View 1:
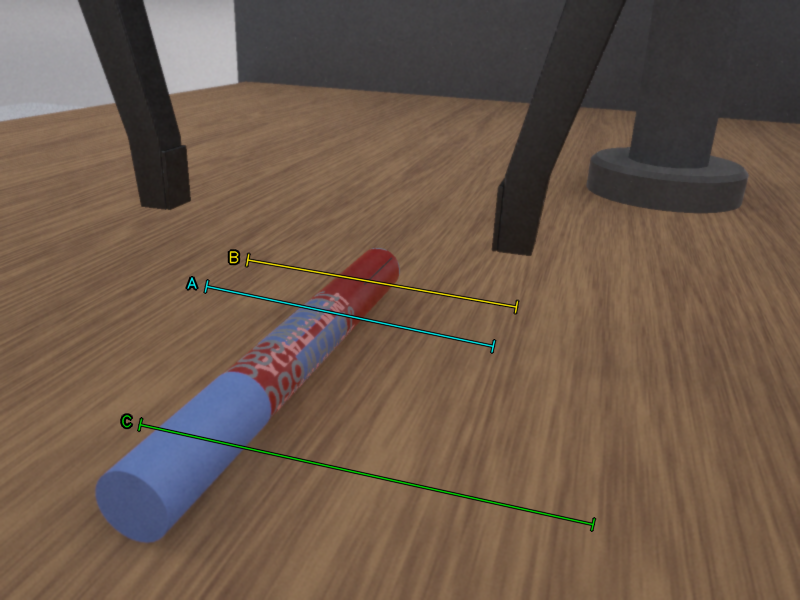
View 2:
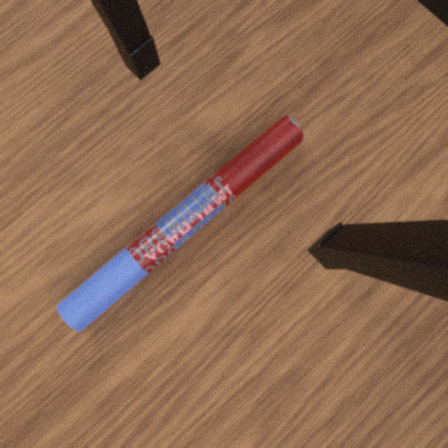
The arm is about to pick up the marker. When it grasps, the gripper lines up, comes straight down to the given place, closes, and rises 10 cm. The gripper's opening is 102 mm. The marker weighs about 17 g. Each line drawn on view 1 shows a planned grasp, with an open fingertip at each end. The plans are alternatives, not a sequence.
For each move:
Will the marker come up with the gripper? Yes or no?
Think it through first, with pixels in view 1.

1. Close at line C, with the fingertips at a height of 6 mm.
Open fingertips: [140, 424] and [593, 524]
Way in: clear.
The fingers overlap it by 11 mm from their tips.
Width at the pads: 18 mm
Once gripped, the pads press on it head-on.
Weight: about 17 g
Center of mass: [295, 349], 43 mm horizontally from the middle of where it's gripped
The pads can hold that.
Answer: Yes

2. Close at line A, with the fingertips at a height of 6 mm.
Open fingertips: [206, 286] and [493, 346]
Way in: clear.
The fingers overlap it by 10 mm from their tips.
Width at the pads: 16 mm
Once gripped, the pads press on it head-on.
Weight: about 17 g
Center of mass: [295, 349], 31 mm horizontally from the middle of where it's gripped
The pads can hold that.
Answer: Yes
